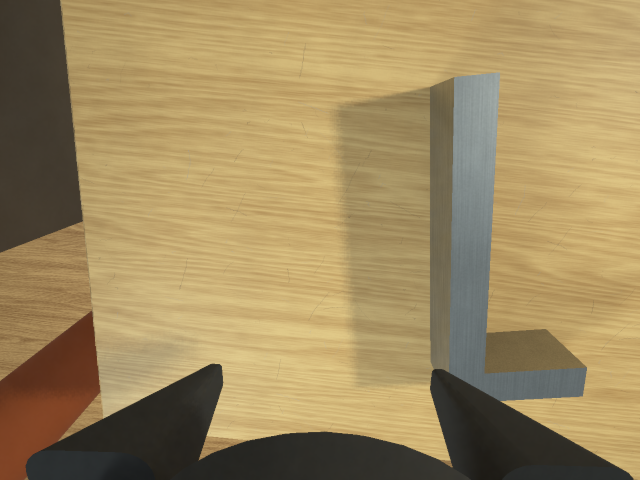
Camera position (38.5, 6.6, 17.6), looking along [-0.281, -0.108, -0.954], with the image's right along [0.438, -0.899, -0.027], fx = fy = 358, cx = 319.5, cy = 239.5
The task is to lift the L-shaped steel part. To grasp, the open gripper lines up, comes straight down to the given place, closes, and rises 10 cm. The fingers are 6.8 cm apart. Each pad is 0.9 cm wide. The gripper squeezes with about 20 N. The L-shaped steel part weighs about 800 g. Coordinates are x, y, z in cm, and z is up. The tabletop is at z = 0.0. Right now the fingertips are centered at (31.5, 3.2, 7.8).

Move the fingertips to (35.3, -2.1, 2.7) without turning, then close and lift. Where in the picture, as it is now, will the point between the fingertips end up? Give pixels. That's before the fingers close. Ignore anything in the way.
(471, 284)

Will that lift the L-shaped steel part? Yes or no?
Yes

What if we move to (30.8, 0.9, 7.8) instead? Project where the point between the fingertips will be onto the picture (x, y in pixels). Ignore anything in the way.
(376, 418)
